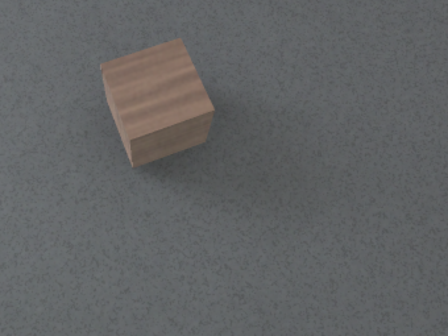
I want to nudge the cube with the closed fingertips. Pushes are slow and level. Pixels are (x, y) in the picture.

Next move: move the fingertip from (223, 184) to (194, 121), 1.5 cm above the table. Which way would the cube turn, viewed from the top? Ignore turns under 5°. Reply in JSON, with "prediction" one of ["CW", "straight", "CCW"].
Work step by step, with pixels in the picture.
In the picture, it goes mostly up.
The center of mass is at (155, 105).
The push's line passes right of the center of mass.
Pushing up, right of the center of mass, turns it counterclockwise.
Answer: {"prediction": "CCW"}
